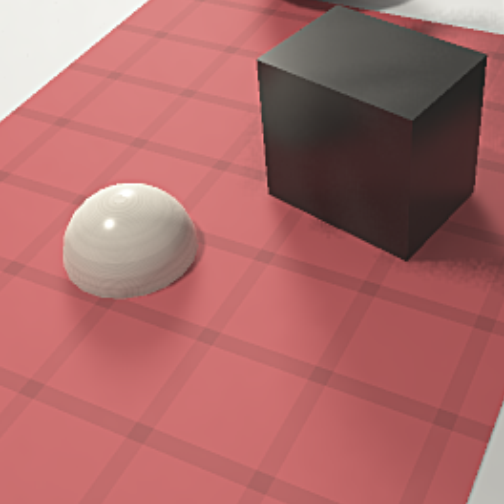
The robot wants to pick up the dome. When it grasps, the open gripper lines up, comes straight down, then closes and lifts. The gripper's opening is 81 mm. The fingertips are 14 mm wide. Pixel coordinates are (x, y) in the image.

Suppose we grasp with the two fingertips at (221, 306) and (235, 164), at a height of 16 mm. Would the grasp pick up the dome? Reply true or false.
false
